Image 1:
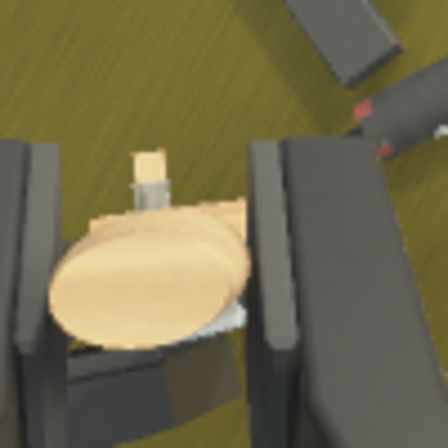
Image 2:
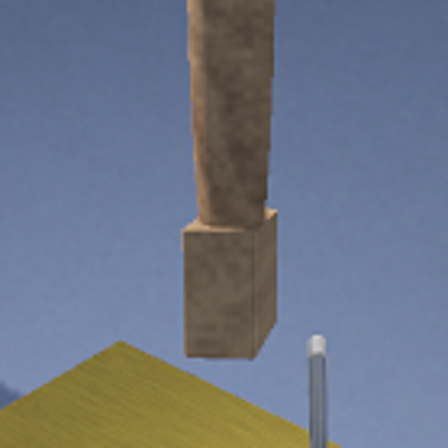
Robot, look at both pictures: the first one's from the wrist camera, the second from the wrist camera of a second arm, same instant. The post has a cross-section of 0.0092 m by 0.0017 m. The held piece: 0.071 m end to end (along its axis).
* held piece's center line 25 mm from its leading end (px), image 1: (167, 255)
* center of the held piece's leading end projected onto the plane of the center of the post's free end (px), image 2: (232, 345)
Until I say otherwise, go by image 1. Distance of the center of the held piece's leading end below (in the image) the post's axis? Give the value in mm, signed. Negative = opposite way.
-8
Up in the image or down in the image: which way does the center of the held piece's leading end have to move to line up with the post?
down
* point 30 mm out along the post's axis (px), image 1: (210, 345)
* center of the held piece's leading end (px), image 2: (232, 340)
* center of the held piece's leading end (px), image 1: (176, 243)
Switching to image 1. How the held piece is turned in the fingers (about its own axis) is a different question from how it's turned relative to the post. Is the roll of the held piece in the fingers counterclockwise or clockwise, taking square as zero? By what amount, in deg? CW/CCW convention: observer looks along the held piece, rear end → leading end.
6° counterclockwise
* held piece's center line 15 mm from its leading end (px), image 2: (232, 183)
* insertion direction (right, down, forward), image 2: [0.01, 0.99, 0.13]
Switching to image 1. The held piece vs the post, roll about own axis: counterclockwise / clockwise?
clockwise
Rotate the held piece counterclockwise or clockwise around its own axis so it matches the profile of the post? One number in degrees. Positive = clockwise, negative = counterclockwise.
-6
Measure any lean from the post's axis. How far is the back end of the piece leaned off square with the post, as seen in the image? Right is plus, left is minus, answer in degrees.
-2°
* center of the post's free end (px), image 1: (200, 326)
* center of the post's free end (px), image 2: (316, 343)
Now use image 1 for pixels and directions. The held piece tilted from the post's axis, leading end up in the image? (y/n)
yes
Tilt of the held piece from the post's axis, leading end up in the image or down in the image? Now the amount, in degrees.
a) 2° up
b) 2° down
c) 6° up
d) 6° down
a
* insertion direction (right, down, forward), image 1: [-0.01, 0.21, 0.98]
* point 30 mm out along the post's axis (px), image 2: (311, 24)
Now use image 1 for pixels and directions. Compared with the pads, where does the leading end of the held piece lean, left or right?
right
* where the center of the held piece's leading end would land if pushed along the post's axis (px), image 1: (176, 243)
